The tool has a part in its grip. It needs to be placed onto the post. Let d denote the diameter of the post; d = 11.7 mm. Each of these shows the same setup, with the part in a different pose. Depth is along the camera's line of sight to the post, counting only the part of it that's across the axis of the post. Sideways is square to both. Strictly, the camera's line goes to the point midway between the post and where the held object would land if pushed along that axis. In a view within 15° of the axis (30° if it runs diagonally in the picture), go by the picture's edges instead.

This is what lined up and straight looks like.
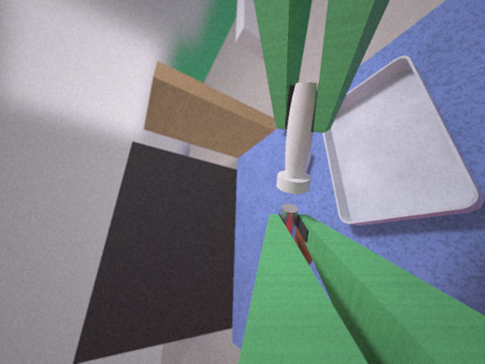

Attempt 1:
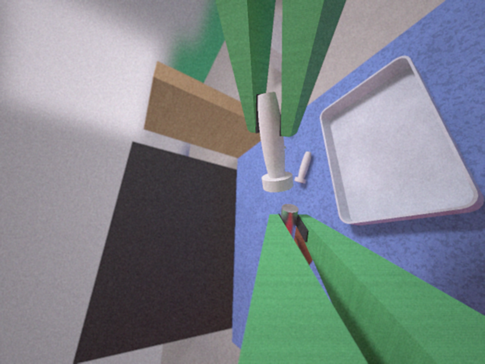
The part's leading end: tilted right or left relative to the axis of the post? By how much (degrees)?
11.5° right
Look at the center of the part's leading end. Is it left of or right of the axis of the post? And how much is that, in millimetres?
9.8 mm left
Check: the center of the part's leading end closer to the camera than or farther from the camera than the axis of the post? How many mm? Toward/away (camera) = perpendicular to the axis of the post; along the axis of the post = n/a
5.4 mm farther
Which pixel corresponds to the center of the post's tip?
(290, 208)
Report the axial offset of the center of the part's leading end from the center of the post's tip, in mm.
13.0

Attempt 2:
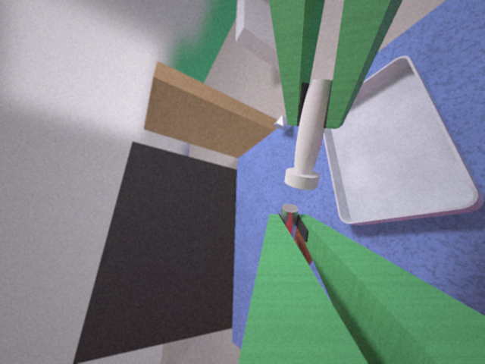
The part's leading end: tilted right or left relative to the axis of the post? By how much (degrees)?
2.7° left
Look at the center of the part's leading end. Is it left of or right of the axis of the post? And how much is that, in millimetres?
4.7 mm right
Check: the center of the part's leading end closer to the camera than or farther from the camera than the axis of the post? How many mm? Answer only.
2.7 mm farther
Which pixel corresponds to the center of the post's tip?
(290, 208)
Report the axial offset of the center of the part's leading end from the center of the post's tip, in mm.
18.3

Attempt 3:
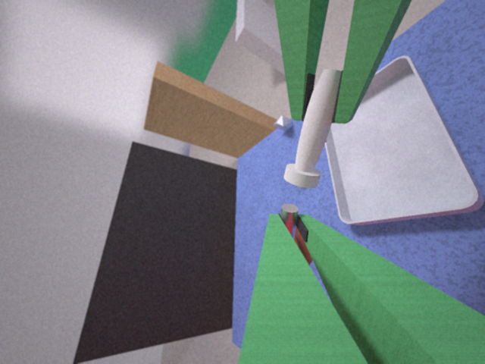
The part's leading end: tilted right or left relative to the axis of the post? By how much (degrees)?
7.3° left
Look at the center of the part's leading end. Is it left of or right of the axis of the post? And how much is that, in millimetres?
4.2 mm right
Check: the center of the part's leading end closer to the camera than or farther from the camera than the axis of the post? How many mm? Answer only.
1.6 mm closer
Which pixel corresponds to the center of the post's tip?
(290, 208)
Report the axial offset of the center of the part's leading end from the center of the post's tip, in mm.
22.0

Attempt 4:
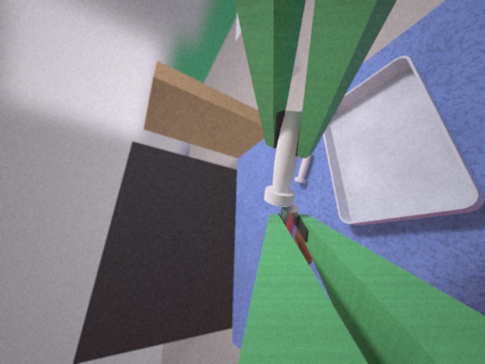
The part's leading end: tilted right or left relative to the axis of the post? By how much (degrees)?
4.0° left
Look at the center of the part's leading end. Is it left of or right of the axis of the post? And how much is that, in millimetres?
8.5 mm left
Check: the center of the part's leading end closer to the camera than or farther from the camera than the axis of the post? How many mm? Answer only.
4.4 mm farther
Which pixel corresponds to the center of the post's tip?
(290, 208)
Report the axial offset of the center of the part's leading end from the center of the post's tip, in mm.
2.2

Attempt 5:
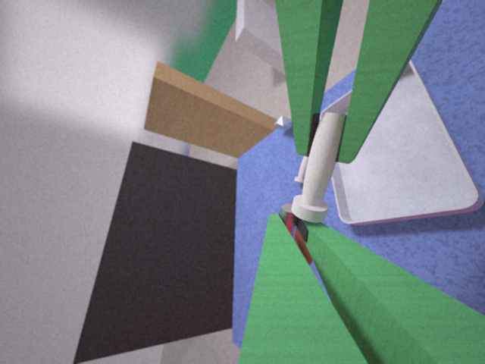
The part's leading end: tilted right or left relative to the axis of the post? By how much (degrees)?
4.1° left
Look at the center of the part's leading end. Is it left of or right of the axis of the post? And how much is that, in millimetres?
11.9 mm right
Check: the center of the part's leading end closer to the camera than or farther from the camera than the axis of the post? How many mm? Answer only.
5.9 mm closer
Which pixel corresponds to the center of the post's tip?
(290, 208)
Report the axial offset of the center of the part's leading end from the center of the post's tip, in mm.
2.1
